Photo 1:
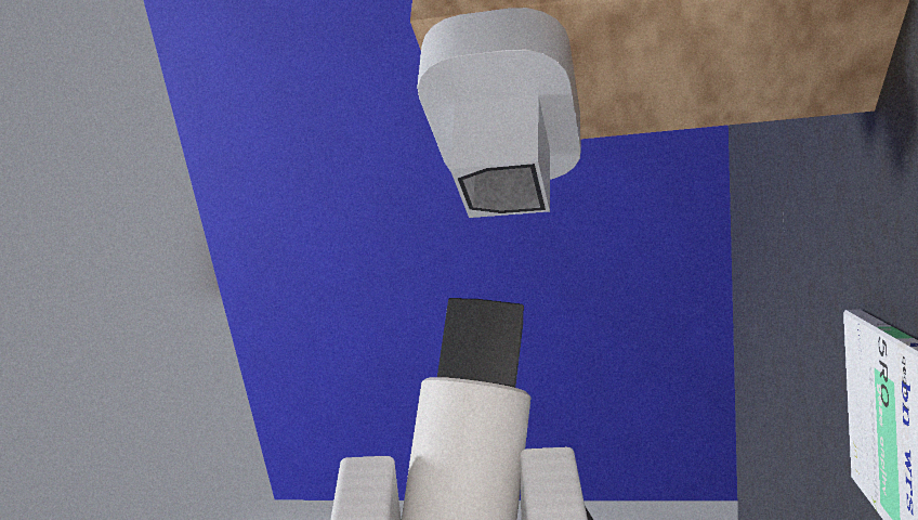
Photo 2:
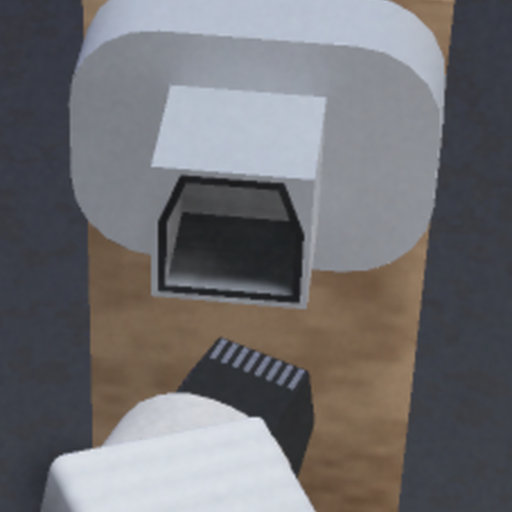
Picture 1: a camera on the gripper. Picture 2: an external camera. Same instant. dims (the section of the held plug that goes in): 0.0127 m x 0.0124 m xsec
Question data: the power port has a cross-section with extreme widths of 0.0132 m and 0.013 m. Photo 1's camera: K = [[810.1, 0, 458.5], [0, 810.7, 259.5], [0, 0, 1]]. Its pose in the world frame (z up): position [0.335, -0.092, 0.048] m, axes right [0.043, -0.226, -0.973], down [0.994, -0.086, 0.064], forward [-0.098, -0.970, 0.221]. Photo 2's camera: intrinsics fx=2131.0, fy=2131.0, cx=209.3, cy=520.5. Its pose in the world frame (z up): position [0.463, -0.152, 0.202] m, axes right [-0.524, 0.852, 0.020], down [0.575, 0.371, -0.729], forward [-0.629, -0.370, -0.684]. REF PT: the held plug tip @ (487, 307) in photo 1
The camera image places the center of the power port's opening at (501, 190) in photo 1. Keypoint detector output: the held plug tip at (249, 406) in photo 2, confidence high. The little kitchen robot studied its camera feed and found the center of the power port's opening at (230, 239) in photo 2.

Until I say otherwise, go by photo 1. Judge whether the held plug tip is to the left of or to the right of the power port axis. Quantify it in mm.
Left, 1.7 mm

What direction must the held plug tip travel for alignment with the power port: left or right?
Right

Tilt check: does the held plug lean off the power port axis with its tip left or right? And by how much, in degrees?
Right, 5°

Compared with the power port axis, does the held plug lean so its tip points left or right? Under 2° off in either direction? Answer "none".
Right

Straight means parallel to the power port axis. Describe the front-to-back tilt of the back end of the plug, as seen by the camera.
Leaning away from the camera

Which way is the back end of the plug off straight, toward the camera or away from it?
Away from the camera, by 15°.

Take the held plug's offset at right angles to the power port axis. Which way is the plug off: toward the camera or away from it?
Toward the camera, 4.5 mm.

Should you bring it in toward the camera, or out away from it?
Out away from it

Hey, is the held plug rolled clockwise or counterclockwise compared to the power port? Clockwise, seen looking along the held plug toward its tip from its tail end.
Clockwise

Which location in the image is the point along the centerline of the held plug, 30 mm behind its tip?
(462, 491)

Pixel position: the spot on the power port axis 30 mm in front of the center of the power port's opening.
(496, 335)

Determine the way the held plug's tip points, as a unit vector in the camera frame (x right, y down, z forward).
[0.14, -0.96, 0.26]

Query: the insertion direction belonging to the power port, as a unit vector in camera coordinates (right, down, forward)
[0.06, -0.86, 0.50]

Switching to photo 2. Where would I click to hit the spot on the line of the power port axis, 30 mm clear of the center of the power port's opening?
(195, 428)

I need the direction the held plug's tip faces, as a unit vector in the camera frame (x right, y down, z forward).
[0.33, -0.53, 0.78]

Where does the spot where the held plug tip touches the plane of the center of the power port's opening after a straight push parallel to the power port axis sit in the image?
(276, 237)

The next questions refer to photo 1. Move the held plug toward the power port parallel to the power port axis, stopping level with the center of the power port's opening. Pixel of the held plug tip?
(492, 176)

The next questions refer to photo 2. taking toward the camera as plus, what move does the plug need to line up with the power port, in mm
-1.2 mm

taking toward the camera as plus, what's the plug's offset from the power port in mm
+1.2 mm
